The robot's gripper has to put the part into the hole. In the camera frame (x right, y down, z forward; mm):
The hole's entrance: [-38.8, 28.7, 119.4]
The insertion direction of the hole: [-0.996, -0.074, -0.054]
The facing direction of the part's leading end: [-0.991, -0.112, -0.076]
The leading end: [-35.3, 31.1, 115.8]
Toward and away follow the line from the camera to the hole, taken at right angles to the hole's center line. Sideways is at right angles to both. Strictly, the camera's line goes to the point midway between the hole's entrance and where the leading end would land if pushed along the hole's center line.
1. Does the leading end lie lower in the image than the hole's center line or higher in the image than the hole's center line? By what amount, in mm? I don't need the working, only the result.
3.1 mm lower
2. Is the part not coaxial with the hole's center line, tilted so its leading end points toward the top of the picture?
yes
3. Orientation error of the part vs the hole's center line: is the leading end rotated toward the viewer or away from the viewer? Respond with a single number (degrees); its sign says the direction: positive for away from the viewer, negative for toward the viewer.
-2
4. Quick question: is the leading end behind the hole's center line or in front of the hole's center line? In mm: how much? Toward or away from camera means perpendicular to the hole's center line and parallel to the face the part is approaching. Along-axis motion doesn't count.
3.1 mm in front
